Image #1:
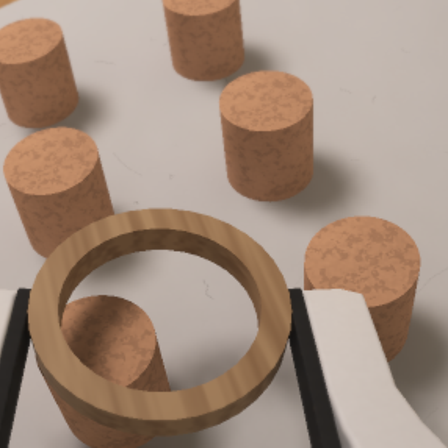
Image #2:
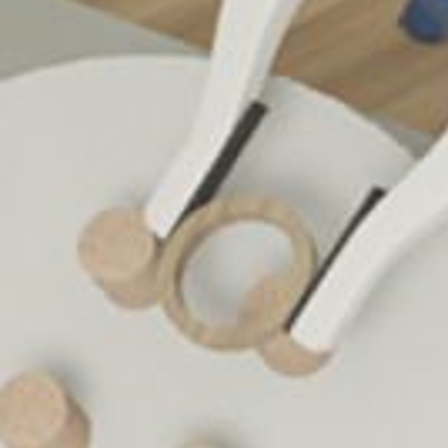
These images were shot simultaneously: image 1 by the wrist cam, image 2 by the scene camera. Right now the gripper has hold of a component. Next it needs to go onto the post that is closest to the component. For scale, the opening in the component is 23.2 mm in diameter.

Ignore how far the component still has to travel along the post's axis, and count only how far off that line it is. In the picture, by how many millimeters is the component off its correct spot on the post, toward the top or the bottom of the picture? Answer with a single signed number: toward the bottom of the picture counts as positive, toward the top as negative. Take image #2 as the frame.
-6 mm
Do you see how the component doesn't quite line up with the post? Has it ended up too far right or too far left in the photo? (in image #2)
It's ended up too far left.
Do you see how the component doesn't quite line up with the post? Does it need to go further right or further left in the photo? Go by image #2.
It needs to go further right.
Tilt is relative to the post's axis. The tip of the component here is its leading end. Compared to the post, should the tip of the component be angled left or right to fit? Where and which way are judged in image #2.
Left.
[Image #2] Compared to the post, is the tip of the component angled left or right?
Right.
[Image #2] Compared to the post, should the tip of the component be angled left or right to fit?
Left.
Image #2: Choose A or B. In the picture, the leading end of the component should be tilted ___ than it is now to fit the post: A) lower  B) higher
B
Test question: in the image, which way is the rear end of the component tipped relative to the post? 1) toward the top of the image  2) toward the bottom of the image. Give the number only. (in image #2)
1
